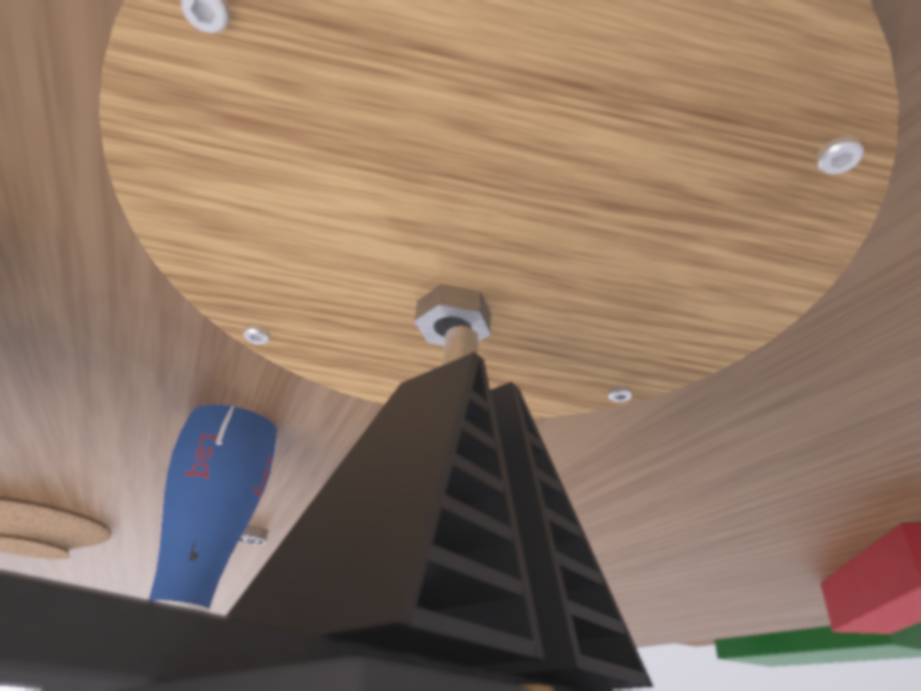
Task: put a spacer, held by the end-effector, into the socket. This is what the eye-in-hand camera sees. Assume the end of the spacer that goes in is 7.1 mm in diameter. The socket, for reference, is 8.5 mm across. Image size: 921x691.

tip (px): (462, 337)
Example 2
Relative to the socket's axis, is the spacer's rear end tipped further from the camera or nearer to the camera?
nearer
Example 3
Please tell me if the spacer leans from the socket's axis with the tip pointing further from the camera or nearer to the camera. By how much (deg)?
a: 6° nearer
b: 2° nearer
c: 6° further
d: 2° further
c
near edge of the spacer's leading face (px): (463, 326)
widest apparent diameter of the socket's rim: 39 px
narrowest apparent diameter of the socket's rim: 23 px
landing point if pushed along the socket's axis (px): (463, 322)
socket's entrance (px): (452, 328)
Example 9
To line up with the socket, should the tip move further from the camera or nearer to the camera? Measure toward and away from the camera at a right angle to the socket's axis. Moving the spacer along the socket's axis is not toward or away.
further
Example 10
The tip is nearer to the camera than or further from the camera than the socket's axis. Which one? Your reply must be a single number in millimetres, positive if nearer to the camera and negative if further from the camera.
2
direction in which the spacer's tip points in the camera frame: [0.06, -0.77, 0.63]
